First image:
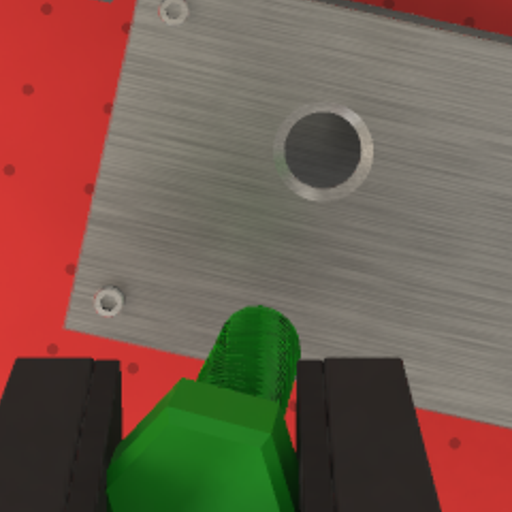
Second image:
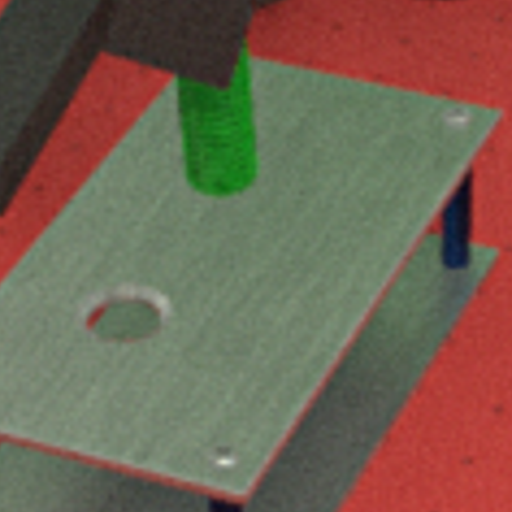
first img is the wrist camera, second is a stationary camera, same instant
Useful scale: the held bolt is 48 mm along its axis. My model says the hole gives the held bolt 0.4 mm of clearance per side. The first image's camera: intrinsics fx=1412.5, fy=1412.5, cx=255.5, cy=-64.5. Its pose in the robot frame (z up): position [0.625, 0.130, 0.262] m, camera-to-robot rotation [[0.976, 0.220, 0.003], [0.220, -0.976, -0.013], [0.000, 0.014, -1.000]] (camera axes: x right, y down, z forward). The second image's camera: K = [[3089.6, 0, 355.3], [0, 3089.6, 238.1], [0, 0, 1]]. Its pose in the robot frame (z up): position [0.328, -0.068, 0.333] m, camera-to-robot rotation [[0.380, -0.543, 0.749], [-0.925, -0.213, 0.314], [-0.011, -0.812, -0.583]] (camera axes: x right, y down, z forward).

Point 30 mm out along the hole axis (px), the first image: (335, 194)
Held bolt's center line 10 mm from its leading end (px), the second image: (216, 117)
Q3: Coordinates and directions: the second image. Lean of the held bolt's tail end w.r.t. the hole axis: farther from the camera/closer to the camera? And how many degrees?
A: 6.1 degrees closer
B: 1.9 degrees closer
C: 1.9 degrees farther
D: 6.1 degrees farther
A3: A
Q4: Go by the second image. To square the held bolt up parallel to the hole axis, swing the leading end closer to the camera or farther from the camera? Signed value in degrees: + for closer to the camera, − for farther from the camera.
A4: +6.1
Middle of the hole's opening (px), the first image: (323, 151)
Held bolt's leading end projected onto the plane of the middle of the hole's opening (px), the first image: (259, 276)
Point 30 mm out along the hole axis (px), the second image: (111, 139)
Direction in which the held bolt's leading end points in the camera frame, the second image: [0.04, 0.74, 0.67]
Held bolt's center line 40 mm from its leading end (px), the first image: (209, 479)
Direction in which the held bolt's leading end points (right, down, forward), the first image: [0.11, -0.01, 0.99]
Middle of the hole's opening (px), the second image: (123, 313)
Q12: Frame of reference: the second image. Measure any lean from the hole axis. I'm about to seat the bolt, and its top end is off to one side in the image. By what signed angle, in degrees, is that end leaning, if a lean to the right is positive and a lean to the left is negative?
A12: -2.1°
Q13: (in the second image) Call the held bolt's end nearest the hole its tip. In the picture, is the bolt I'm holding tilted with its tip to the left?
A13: No
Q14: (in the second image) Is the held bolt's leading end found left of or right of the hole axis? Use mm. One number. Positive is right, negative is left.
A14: +14.7
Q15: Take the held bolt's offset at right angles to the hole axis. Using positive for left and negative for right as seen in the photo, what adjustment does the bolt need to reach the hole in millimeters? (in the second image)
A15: +14.7 mm
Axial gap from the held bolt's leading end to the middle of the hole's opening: 31.9 mm
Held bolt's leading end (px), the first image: (259, 346)
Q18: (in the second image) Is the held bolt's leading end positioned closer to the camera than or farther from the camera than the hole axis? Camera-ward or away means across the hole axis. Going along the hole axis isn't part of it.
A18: Closer
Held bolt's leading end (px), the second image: (222, 175)
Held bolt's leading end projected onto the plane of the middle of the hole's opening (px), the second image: (230, 362)
